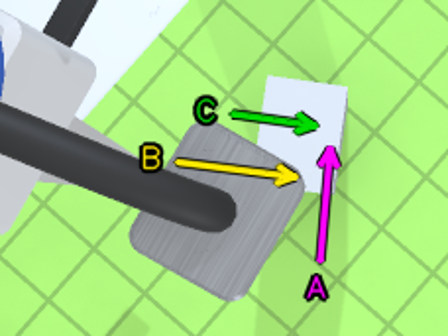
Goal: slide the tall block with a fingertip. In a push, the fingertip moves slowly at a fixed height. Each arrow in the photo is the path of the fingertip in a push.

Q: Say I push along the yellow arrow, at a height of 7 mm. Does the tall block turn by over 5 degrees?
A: Yes.
